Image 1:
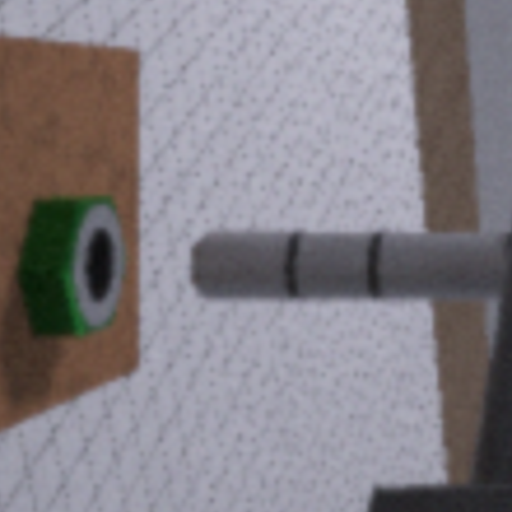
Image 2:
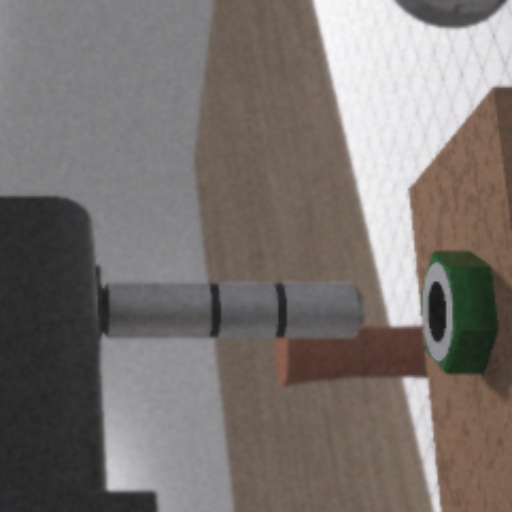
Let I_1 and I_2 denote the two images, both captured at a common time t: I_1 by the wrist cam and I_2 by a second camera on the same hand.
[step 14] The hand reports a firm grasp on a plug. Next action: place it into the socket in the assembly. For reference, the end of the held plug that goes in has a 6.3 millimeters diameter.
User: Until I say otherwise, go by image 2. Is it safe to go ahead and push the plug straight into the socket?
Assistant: Yes. It's lined up and straight, so push it straight in.
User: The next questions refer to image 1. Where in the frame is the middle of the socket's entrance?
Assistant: (99, 264)
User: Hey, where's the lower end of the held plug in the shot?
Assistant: (197, 265)
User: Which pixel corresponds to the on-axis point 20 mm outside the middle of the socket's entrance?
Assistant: (314, 265)
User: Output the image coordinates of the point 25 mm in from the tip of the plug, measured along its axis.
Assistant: (465, 265)
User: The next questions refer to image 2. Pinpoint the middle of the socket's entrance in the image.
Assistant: (437, 311)
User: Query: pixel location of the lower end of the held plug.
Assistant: (359, 310)
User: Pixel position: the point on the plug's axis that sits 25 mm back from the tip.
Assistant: (143, 310)
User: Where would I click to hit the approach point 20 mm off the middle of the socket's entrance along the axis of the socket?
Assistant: (264, 311)
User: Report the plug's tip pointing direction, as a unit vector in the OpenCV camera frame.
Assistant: [1.00, 0.00, 0.02]
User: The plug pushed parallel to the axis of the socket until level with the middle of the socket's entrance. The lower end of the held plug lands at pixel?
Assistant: (437, 310)
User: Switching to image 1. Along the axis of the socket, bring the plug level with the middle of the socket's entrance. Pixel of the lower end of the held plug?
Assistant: (100, 265)
